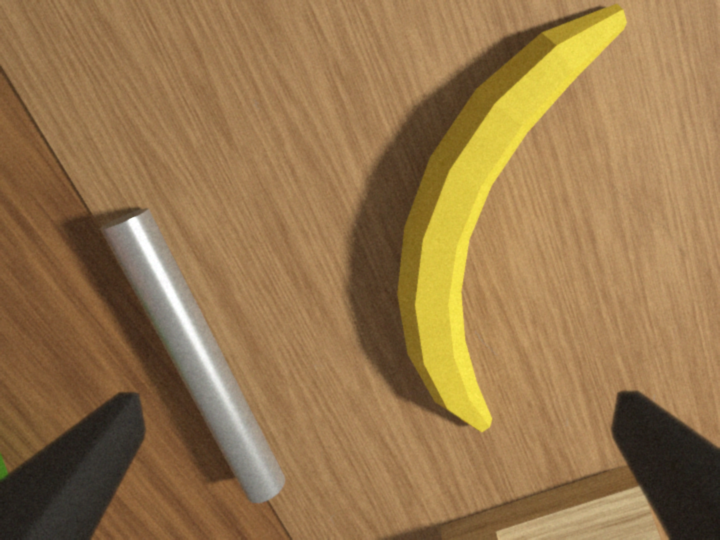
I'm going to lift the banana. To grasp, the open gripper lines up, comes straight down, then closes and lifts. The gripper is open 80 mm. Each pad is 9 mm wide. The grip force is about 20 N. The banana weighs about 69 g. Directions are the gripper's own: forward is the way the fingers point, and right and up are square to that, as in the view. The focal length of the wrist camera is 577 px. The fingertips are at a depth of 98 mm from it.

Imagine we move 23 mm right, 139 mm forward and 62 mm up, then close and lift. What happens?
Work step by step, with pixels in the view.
Open fingertips: [325, 30] and [552, 26]
Their height above the table: 14 mm
Way in: a finger hits the banana at [561, 40].
Answer: A finger hits the banana on the way in.

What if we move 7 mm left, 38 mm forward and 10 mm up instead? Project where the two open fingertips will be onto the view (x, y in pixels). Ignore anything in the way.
[167, 273] and [523, 270]

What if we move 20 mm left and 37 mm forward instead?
[116, 315] and [461, 313]
